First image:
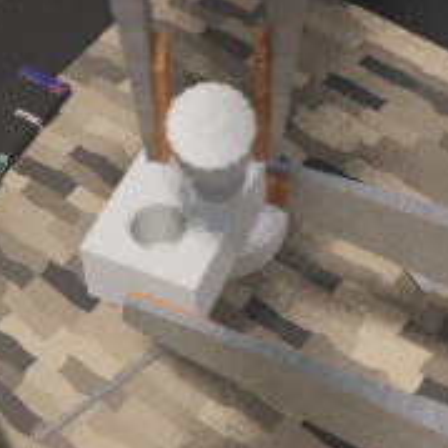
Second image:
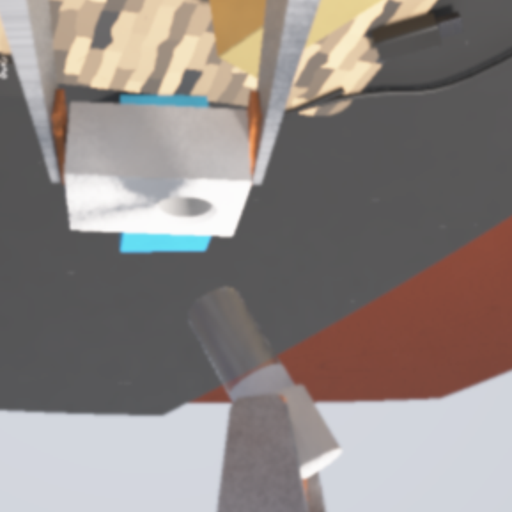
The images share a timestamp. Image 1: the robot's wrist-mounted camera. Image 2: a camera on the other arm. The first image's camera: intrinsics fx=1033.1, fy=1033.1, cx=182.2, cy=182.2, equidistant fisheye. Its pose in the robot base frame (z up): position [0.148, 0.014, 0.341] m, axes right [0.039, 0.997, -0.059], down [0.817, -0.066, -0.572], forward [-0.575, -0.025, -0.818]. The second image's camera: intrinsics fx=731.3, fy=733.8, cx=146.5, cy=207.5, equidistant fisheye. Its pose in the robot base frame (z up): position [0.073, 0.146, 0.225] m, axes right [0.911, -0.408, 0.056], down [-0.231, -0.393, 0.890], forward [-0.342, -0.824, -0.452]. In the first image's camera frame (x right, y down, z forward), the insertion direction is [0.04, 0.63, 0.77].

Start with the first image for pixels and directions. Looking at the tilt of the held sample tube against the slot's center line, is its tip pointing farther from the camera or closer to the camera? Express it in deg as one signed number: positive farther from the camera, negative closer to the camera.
27.6
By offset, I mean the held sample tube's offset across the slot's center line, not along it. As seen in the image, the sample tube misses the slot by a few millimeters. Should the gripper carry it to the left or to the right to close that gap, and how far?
To the left, 13 mm
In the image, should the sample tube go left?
Yes
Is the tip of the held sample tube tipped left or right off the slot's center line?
Right
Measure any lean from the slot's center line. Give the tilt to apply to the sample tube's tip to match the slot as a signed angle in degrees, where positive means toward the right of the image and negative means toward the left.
-2.5°
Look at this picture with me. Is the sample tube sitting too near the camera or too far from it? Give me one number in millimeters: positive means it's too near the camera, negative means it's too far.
+11 mm
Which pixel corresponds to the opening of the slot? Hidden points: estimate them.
[158, 222]
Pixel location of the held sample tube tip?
[217, 174]
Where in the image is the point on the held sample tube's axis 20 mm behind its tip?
[214, 151]
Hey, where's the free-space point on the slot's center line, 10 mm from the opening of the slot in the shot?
[155, 193]
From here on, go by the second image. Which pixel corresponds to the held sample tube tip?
[211, 303]
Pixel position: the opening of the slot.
[185, 211]
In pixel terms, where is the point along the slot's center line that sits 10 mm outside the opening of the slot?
[185, 250]
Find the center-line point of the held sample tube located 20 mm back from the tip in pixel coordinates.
[260, 387]
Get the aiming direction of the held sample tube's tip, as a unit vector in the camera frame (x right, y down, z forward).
[-0.42, -0.73, 0.54]
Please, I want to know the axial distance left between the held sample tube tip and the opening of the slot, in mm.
28
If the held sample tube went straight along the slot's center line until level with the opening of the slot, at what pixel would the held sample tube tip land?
[209, 178]
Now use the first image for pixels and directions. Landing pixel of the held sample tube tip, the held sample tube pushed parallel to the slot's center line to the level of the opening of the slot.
[218, 257]
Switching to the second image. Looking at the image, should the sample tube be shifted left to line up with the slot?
Yes
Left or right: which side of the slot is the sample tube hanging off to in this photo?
right
